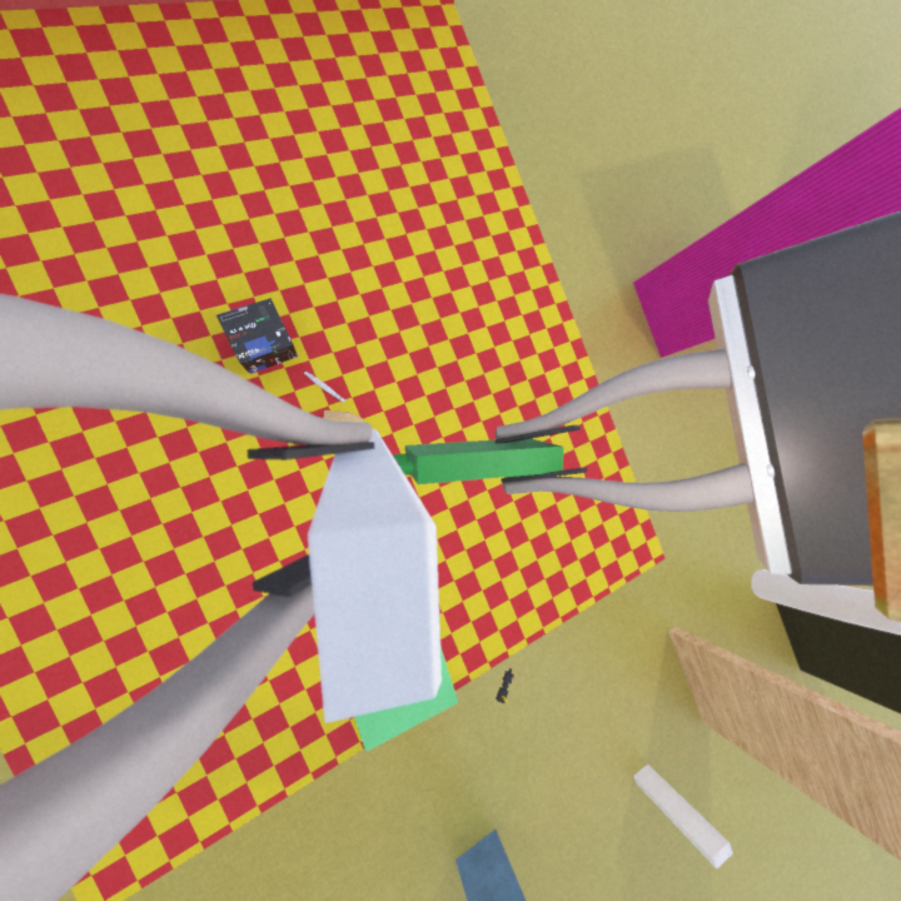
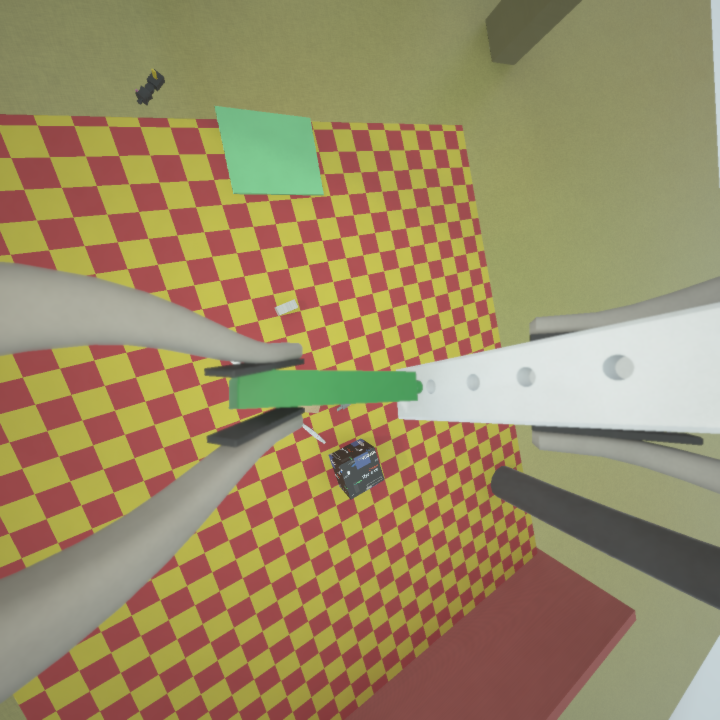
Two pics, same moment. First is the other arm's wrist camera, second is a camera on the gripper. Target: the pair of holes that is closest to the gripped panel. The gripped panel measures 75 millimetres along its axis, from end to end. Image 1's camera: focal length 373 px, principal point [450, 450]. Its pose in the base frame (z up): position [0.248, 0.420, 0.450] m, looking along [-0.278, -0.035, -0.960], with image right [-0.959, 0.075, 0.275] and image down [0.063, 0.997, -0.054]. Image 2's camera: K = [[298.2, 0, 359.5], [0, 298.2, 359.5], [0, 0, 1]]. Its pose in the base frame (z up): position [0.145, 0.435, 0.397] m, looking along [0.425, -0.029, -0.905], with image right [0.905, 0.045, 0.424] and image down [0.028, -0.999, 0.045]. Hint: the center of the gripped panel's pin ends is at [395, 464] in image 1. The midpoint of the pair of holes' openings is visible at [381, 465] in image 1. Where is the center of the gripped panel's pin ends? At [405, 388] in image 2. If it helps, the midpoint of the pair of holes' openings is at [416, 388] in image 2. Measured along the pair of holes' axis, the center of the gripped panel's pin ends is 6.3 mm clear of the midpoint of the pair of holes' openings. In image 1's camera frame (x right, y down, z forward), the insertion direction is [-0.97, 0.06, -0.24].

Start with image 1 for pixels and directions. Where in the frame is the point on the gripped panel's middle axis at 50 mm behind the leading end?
[498, 456]
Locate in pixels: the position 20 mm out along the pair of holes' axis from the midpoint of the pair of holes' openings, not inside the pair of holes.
[424, 462]
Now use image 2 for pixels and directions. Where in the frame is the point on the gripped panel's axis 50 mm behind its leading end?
[301, 390]
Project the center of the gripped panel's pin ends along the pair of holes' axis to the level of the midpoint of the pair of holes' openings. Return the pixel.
[416, 388]
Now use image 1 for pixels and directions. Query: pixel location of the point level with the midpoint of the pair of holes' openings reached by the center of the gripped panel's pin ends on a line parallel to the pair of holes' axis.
[381, 465]
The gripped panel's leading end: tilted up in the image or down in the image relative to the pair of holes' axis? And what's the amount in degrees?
0.0 degrees
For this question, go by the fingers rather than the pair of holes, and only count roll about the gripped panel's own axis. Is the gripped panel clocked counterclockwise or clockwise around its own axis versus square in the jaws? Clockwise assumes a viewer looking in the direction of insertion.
counterclockwise
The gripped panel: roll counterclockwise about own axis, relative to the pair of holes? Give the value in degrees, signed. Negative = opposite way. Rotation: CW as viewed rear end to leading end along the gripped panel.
0.0
